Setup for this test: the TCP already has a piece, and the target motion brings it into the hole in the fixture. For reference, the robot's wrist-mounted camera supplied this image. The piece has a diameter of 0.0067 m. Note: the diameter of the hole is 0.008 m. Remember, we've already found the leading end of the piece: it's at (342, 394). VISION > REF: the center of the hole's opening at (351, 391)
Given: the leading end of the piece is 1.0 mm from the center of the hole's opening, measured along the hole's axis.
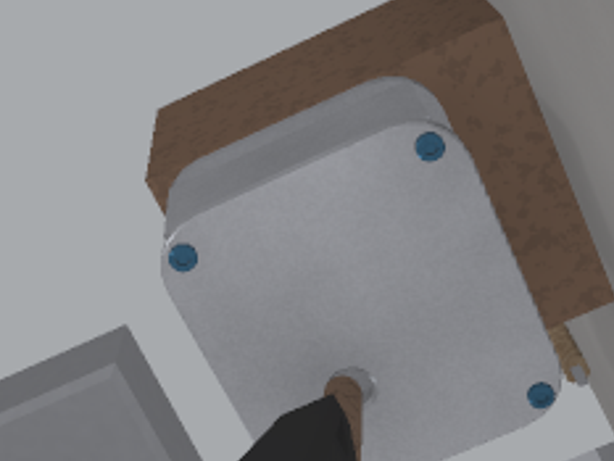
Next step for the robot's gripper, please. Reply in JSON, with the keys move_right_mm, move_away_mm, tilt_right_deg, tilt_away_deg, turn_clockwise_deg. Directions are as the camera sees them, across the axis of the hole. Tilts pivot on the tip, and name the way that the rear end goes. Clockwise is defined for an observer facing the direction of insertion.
{"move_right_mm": 1.6, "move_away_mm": 0.4, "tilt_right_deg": 4, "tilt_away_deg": 15, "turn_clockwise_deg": 0}
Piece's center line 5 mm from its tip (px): (342, 403)
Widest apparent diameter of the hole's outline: 45 px
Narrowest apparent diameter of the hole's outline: 38 px
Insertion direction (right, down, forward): [-0.04, -0.36, 0.93]
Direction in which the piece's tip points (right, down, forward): [0.08, -0.13, 0.99]
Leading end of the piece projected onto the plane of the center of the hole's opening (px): (342, 390)
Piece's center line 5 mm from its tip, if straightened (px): (345, 410)
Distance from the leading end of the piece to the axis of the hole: 2 mm
